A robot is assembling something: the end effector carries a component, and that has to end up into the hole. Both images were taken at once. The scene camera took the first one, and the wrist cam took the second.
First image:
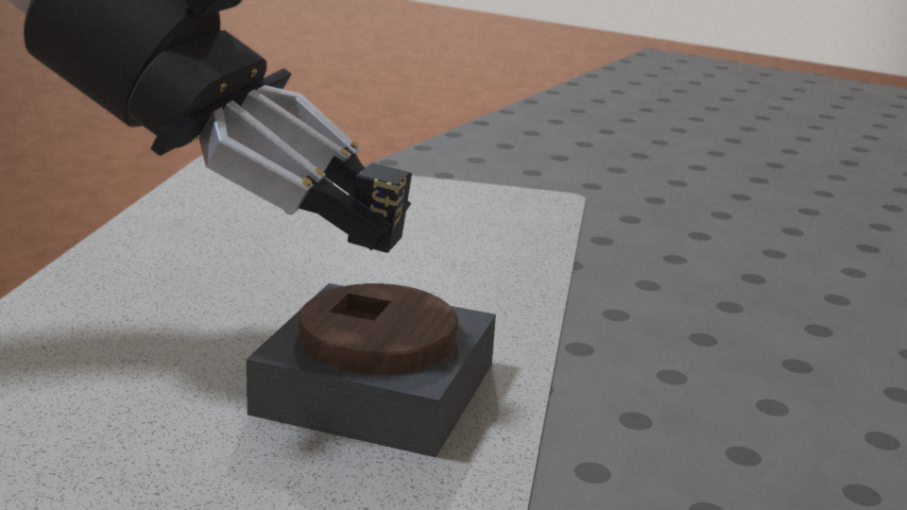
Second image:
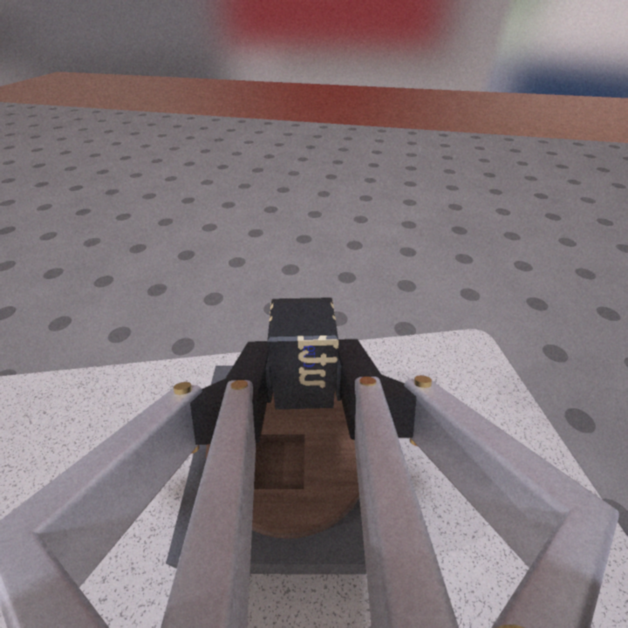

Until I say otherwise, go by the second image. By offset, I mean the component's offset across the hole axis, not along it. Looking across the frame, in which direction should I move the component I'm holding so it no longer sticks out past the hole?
To the left.
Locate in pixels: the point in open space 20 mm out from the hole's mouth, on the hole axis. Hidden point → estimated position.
(273, 442)
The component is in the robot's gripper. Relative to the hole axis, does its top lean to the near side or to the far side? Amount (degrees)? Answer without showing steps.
far side, 6°
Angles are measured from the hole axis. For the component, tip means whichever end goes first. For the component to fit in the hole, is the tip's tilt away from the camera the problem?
No
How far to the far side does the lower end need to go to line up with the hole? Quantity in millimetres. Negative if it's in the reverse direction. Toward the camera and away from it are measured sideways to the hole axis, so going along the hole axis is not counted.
-9.9
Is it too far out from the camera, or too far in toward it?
Too far out from the camera, 9.9 mm.
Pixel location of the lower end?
(304, 387)
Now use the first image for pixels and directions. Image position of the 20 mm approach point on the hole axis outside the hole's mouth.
(361, 272)
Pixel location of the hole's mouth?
(360, 306)
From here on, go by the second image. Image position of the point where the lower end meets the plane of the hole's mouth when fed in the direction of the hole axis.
(305, 435)
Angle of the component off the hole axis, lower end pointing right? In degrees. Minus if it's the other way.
-1
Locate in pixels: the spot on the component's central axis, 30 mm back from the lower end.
(302, 331)
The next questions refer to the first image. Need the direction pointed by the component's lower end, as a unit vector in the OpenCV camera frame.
[-0.16, 0.90, 0.41]
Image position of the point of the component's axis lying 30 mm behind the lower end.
(382, 186)
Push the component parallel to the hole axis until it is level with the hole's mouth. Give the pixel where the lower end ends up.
(372, 320)
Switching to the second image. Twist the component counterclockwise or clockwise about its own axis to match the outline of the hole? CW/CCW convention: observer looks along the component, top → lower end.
clockwise
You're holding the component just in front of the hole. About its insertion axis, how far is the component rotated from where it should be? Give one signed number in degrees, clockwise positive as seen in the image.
-2°
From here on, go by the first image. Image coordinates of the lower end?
(374, 241)
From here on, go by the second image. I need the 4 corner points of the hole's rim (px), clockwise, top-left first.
(253, 434), (304, 434), (303, 489), (246, 489)
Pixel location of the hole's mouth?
(277, 460)
